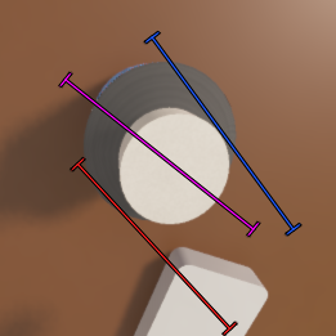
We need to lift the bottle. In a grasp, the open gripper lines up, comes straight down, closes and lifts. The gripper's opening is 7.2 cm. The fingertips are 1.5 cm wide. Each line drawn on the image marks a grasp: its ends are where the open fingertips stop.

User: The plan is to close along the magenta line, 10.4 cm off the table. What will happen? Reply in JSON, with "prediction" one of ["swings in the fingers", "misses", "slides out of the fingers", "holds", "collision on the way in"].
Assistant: {"prediction": "holds"}
